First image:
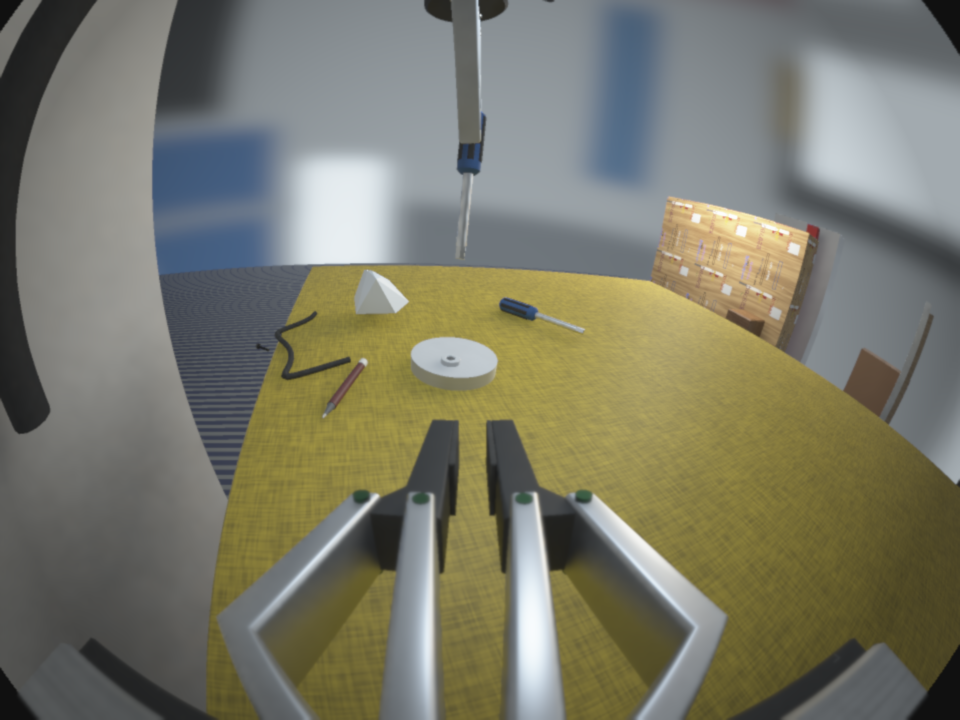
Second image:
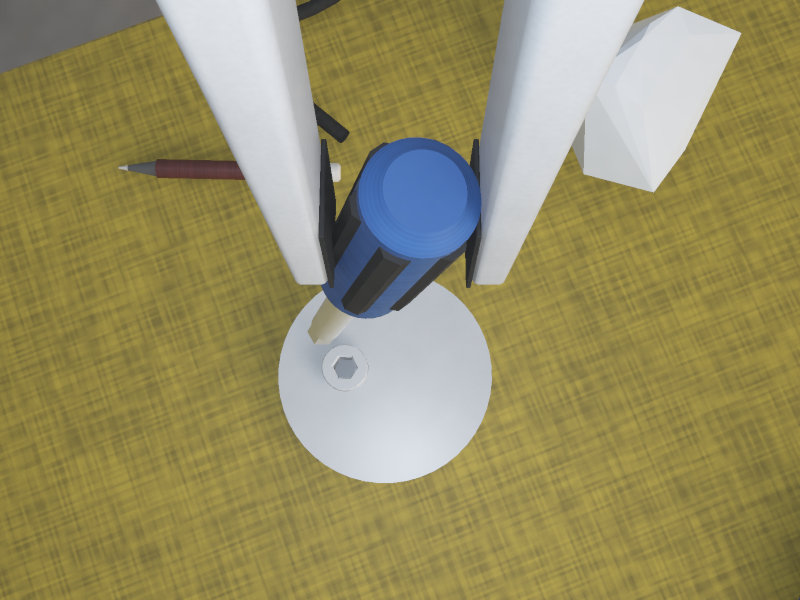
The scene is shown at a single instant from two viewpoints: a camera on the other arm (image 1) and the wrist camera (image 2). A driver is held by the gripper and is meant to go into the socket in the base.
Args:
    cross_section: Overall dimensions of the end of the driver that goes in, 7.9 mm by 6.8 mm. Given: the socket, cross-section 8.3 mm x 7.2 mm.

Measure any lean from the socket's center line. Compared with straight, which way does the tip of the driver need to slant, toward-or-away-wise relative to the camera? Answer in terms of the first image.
Away from the camera
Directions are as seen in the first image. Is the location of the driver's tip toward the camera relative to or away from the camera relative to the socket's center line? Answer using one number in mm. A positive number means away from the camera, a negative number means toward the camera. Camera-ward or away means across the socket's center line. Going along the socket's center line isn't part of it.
-0.4
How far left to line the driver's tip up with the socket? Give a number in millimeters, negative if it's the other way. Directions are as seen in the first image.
-0.6
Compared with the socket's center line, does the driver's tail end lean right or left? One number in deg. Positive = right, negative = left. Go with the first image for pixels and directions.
-1
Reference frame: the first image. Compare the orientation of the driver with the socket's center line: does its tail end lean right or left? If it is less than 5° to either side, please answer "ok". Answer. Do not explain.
ok
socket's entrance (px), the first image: [450, 357]
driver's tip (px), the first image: [459, 259]
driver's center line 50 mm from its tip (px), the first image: [465, 195]
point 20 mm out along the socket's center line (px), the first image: [452, 336]
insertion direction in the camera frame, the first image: [-0.11, 0.89, 0.43]
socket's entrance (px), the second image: [344, 366]
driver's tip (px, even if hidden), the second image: [321, 332]
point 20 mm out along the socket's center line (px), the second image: [340, 360]
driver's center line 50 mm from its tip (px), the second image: [349, 294]
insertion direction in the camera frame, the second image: [0.01, 0.17, 0.98]
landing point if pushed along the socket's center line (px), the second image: [343, 365]
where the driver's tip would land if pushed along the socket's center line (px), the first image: [449, 358]
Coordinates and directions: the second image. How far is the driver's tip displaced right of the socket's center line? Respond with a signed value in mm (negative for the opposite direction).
-0.4
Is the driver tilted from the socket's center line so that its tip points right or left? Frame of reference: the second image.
left
